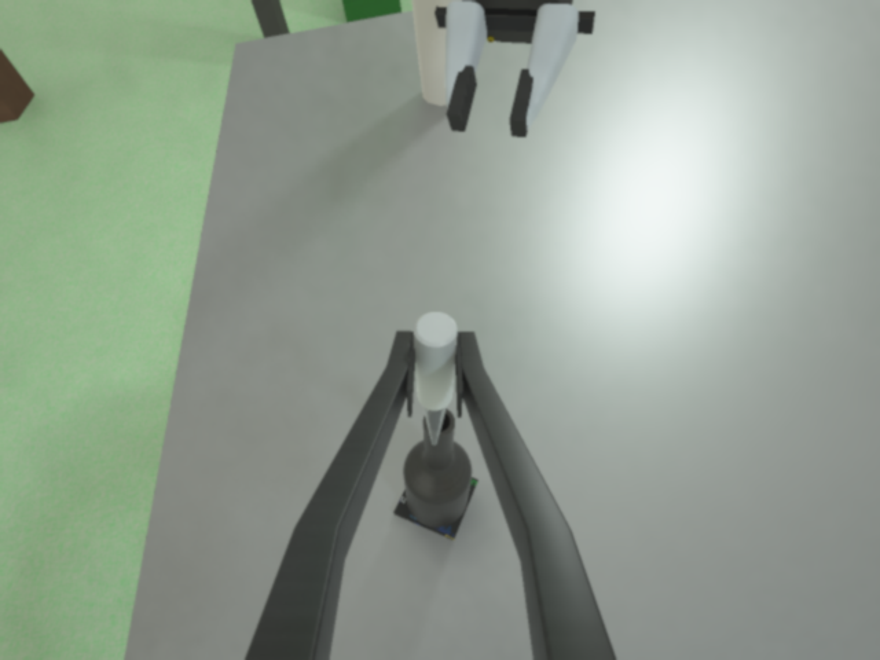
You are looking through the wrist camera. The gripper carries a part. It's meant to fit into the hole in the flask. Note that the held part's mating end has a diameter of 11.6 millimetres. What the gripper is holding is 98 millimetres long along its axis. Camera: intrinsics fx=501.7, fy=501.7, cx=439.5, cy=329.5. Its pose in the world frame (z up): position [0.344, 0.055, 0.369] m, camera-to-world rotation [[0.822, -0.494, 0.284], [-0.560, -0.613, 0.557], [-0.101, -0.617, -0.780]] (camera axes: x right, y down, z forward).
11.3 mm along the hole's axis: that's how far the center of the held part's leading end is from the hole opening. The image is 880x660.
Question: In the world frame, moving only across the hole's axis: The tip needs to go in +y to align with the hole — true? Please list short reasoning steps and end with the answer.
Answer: Move right ≈ 2.3 mm, along [0.81, -0.57, -0.12]
Move away from the camera ≈ 17.2 mm, along [0.58, 0.81, 0.05]
y: 2.3 × -0.57 + 17.2 × 0.81 = 12.6 mm
=> Yes
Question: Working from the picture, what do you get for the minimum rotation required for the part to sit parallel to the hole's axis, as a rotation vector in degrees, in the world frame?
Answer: [0, 0, 0]
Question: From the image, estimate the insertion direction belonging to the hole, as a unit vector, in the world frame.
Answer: [-0.07, 0.11, -0.99]
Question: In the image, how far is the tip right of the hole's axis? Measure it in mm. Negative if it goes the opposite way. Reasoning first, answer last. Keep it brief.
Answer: Tip at (434, 443), hole at (439, 421)
Gap along the axis ≈ 11.3 mm
Pushed straight in, it lands at (434, 451)
Its miss has a component of 4.3 px left
Scale that way ≈ 1.91 px/mm
Offset = 4.3 / 1.91 = 2.3 mm
=> -2.3
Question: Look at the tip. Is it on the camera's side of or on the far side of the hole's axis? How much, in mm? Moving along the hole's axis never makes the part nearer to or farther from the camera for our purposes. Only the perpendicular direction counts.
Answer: 17.2 mm to the camera's side
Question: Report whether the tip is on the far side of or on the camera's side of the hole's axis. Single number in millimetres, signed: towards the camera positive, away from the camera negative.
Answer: 17.2
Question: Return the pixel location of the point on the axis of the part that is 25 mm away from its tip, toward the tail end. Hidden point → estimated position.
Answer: (434, 421)
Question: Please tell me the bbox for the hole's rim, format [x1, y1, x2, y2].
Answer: [427, 410, 450, 431]
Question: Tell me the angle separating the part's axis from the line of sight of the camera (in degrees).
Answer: 23
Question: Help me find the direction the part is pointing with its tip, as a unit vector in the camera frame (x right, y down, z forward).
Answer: [-0.01, 0.58, 0.82]
